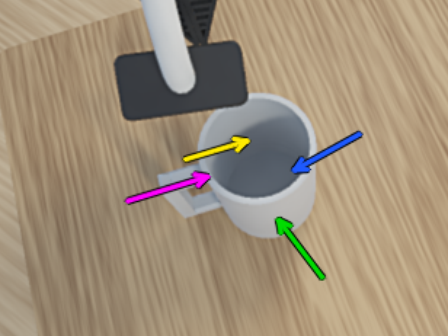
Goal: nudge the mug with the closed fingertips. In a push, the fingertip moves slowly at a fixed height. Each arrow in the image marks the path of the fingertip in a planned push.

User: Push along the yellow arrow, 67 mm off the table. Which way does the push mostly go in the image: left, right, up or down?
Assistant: right

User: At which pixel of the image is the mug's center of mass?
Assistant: (255, 177)

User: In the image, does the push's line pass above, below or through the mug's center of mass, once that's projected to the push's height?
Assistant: Above it

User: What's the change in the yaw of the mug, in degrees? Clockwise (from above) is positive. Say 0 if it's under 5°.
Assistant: 31
